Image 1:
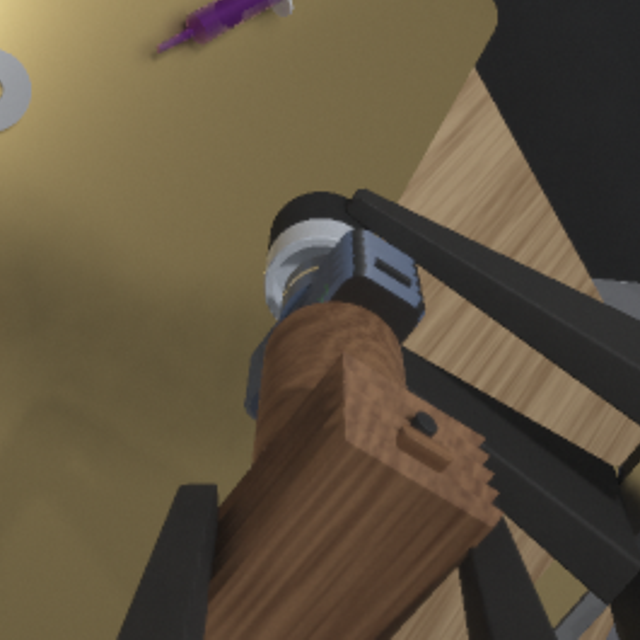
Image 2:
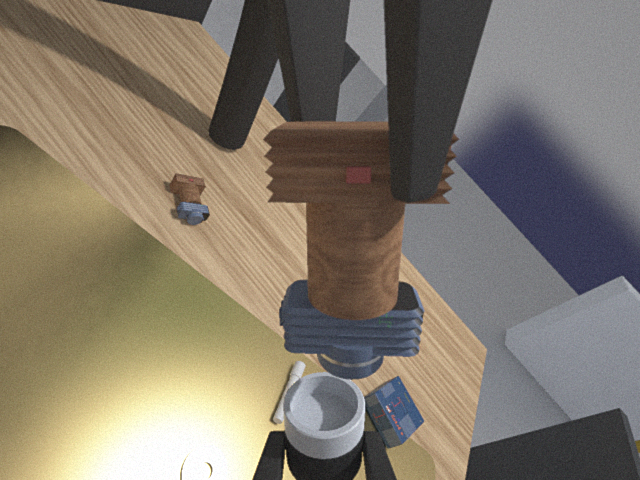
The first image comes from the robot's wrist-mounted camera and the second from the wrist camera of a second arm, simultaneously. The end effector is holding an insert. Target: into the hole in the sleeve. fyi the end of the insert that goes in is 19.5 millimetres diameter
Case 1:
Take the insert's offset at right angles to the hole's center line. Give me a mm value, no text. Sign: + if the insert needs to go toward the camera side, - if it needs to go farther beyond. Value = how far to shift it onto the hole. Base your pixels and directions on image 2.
2.4

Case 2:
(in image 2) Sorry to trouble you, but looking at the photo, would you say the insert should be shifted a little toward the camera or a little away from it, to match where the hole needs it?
toward

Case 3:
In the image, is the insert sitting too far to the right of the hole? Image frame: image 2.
Yes

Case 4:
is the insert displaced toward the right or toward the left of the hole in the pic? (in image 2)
toward the right
